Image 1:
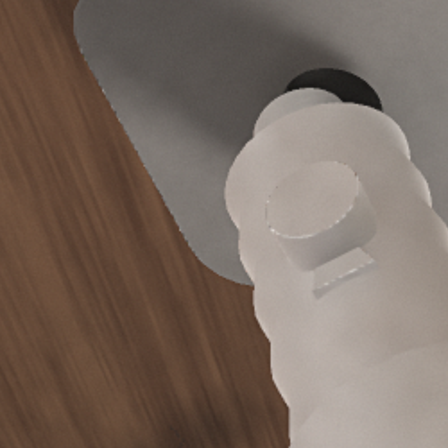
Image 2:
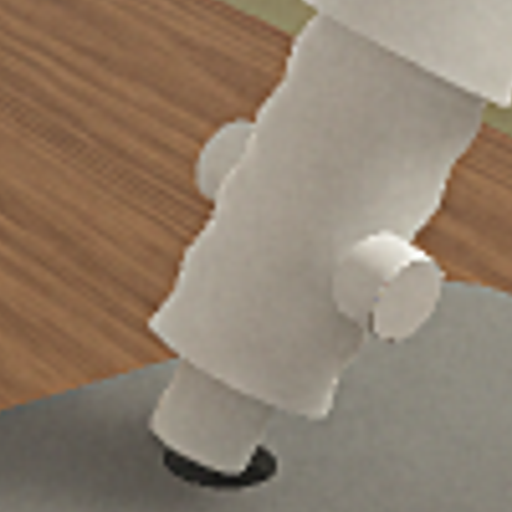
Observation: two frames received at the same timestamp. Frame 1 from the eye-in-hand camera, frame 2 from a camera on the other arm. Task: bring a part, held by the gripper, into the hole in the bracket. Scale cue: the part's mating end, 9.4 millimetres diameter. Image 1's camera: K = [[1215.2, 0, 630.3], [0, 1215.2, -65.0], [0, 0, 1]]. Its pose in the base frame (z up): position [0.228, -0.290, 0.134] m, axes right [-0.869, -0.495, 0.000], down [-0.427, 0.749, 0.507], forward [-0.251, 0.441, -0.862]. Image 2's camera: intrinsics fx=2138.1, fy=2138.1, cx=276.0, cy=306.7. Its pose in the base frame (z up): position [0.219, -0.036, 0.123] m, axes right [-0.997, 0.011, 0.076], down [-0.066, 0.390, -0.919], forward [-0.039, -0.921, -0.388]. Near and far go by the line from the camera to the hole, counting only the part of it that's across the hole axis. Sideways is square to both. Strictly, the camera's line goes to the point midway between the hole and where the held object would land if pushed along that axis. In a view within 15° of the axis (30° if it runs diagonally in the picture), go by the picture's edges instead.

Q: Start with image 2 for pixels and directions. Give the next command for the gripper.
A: Swing the part's back end 23° to the left and 11° toward the viewer, pivoting on its tip. Move the part 2.2 mm to the right and 1.7 mm away from the viewer. Then push it straight in.
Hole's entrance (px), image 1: [332, 108]
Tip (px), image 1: [300, 124]
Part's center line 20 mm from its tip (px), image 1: [351, 262]
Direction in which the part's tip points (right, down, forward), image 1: [-0.43, -0.49, 0.76]
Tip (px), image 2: [196, 447]
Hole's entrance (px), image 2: [220, 461]
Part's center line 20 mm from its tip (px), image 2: [301, 249]
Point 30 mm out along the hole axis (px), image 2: [244, 143]
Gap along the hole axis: 2.1 mm
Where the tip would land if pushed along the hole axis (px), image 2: [194, 468]
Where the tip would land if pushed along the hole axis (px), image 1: [305, 111]
